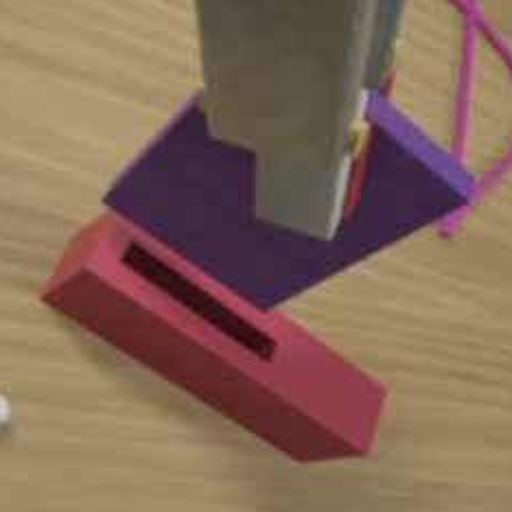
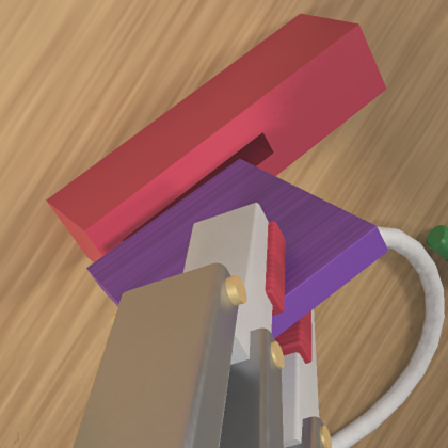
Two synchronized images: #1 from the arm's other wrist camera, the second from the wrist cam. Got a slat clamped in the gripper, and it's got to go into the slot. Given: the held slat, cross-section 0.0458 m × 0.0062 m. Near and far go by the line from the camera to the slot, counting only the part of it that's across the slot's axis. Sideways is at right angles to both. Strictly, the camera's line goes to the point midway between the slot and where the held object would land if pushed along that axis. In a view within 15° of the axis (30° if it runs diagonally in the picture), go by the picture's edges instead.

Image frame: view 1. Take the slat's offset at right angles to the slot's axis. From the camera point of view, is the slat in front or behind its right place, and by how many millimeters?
In front, 3.2 mm
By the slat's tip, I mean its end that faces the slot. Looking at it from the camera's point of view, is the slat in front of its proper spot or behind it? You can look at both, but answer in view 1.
front
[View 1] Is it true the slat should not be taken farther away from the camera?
No
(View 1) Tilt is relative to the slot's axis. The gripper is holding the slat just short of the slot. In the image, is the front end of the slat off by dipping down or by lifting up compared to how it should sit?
down
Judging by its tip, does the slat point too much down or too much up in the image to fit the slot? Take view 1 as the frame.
down
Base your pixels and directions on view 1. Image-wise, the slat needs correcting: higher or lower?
Lower
